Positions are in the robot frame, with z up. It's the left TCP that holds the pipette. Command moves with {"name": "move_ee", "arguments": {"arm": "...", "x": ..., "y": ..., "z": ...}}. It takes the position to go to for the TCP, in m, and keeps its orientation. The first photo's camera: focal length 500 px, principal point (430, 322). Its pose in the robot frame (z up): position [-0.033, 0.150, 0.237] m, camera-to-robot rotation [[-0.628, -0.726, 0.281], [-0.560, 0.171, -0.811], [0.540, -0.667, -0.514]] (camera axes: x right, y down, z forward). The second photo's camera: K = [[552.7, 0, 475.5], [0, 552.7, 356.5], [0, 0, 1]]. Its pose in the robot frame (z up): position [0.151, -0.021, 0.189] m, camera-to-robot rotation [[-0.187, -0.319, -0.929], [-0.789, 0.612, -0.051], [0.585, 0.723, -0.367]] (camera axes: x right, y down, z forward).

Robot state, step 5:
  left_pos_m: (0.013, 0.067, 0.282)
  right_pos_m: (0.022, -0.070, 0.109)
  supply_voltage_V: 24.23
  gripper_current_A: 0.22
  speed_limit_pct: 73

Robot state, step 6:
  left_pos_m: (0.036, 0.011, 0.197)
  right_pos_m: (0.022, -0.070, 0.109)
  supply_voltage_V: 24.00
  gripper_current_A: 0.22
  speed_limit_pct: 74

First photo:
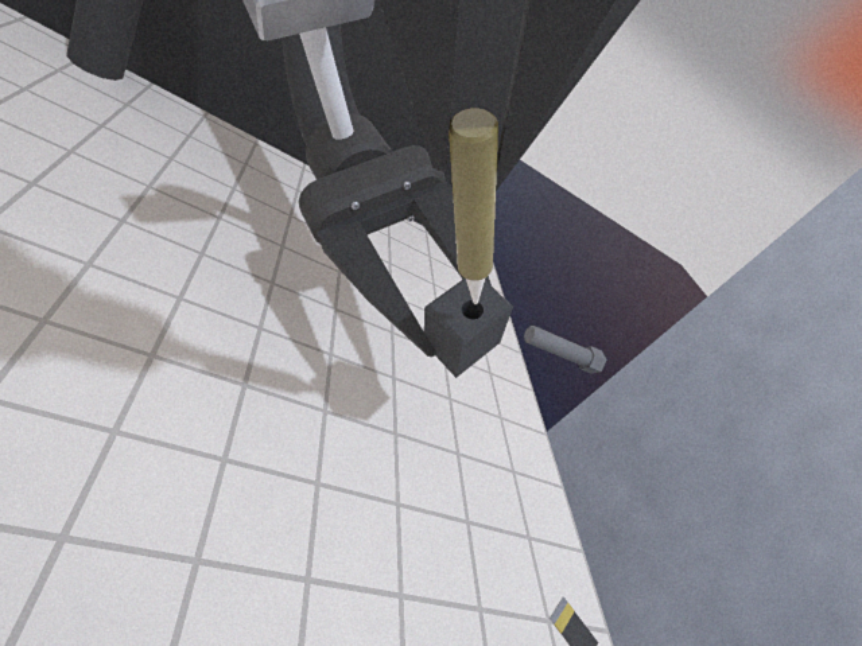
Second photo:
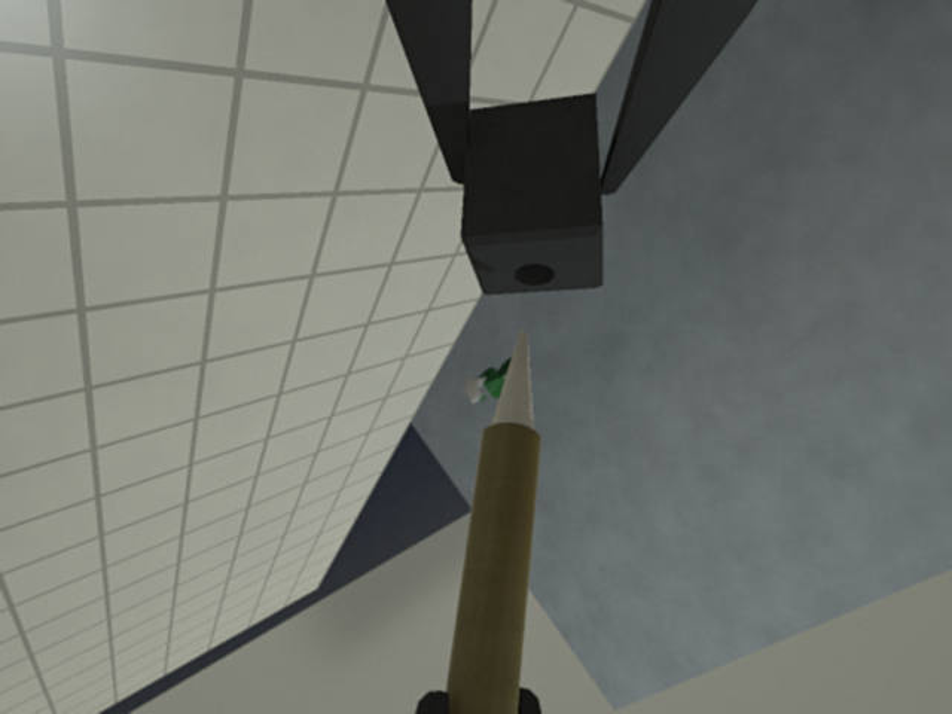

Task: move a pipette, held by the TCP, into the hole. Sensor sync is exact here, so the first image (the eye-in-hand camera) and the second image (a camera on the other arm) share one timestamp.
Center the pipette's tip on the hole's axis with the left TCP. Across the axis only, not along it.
{"name": "move_ee", "arguments": {"arm": "left", "x": 0.039, "y": 0.009, "z": 0.199}}
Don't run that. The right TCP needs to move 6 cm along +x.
{"name": "move_ee", "arguments": {"arm": "right", "x": 0.082, "y": -0.070, "z": 0.109}}
